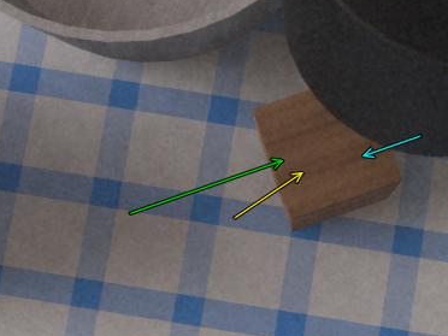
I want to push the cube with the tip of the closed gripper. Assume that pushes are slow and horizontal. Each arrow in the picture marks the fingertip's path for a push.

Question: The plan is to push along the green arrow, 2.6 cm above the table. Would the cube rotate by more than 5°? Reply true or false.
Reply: false
